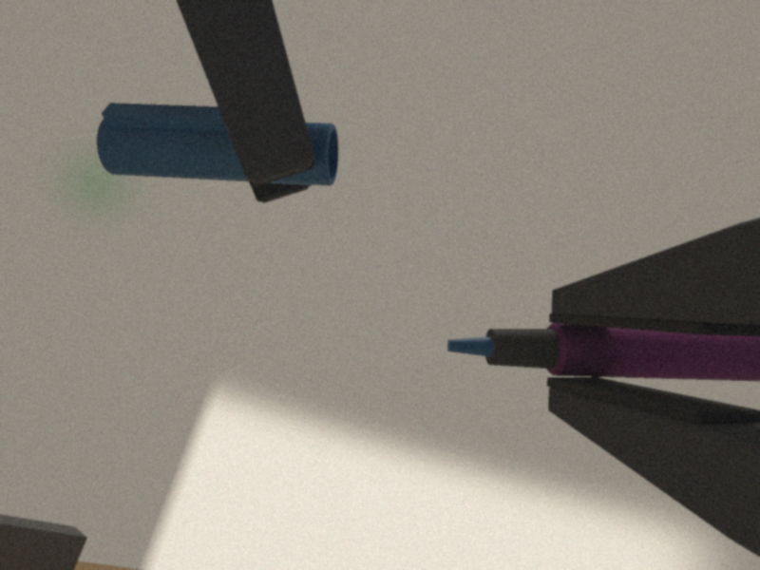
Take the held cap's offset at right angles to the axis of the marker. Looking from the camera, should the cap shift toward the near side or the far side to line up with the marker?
Near side

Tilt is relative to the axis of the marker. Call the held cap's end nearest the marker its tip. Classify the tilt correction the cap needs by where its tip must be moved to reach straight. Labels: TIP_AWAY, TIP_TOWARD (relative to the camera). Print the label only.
TIP_AWAY

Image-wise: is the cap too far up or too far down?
Too far up
